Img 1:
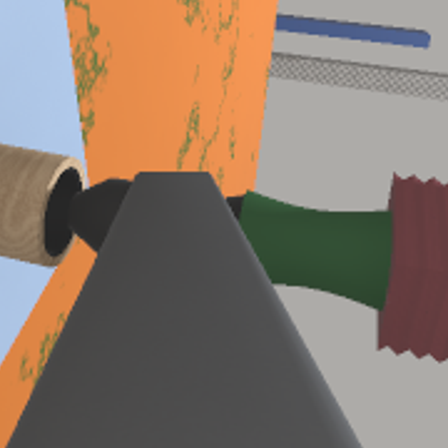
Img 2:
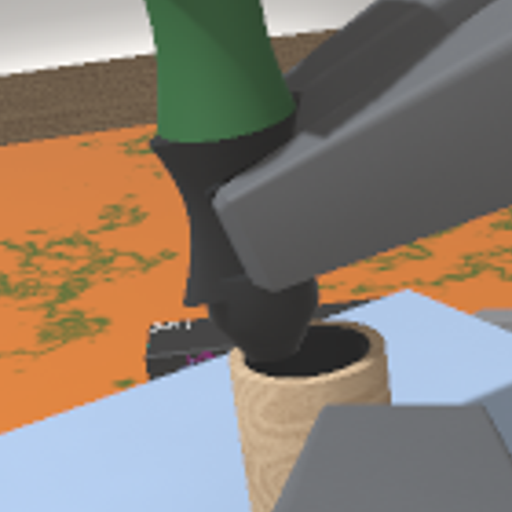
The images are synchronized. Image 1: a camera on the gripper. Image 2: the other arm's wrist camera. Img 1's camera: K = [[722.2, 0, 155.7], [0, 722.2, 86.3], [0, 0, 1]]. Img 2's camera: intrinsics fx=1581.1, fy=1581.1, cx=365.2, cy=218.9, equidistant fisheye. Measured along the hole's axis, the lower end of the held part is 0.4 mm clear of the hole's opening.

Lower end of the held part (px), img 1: [74, 211]
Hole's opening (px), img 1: [63, 211]
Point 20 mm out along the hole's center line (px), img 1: [151, 230]
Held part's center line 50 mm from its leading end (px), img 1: [302, 246]
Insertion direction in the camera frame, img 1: [-0.95, -0.14, 0.29]
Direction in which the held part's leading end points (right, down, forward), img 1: [-0.97, -0.11, 0.23]
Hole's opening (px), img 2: [306, 350]
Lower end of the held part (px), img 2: [273, 350]
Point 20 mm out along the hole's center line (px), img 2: [291, 226]
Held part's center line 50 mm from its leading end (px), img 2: [209, 33]
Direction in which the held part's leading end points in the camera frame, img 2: [0.16, 0.92, 0.36]
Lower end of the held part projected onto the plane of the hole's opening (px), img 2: [273, 352]
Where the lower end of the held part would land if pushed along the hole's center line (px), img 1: [72, 210]
